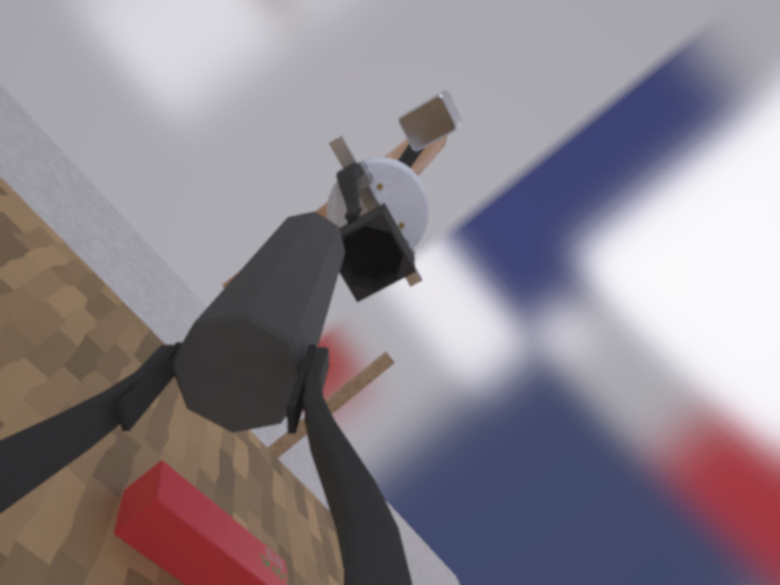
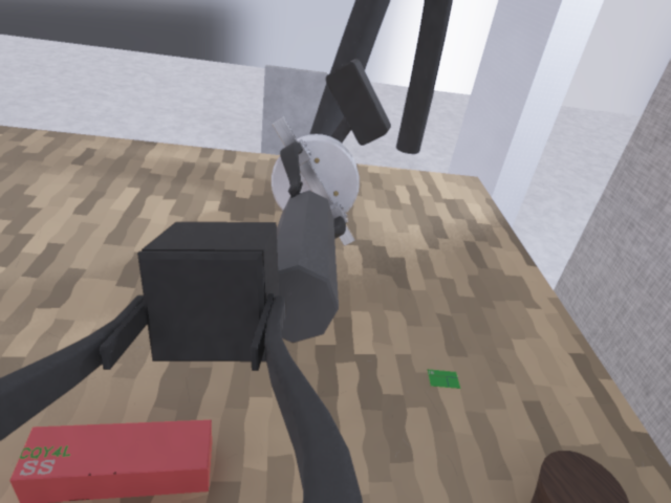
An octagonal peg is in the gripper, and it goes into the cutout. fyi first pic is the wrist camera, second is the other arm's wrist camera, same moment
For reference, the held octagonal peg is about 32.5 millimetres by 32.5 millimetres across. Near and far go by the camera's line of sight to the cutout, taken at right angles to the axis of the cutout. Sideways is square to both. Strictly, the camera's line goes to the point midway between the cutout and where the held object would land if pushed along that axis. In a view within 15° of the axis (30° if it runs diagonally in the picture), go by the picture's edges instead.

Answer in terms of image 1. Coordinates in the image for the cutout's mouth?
x=369, y=259
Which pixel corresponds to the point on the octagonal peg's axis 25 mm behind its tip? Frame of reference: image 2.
x=298, y=281
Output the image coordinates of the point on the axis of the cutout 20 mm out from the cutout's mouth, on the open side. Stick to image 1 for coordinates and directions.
x=367, y=269
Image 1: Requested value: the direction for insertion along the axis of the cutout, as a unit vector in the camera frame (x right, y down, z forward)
[0.02, -0.31, 0.95]
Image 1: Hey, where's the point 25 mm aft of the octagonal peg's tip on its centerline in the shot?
x=302, y=258
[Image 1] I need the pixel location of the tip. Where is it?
x=309, y=245
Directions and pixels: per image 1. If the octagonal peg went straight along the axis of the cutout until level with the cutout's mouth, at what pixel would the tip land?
x=313, y=240
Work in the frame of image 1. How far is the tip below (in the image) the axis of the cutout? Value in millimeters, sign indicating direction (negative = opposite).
-9.8
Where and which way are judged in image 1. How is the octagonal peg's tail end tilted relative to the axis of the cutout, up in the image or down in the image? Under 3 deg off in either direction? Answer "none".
none
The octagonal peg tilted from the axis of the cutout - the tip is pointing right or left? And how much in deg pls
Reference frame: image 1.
Left, 1.5 deg
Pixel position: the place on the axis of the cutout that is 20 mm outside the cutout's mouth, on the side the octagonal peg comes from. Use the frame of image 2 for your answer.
x=240, y=251
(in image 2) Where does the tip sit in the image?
x=295, y=306
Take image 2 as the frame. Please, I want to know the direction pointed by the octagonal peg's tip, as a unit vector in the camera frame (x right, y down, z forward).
[0.02, 0.34, -0.94]
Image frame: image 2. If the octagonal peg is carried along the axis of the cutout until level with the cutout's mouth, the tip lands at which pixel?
x=292, y=319
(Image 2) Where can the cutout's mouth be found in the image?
x=229, y=268
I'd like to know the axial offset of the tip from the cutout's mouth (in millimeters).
11.5 mm
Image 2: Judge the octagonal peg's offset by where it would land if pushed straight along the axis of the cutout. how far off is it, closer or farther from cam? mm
farther, 10.9 mm
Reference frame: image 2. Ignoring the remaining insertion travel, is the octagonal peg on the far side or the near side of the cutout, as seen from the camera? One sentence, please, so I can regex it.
It is on the far side.
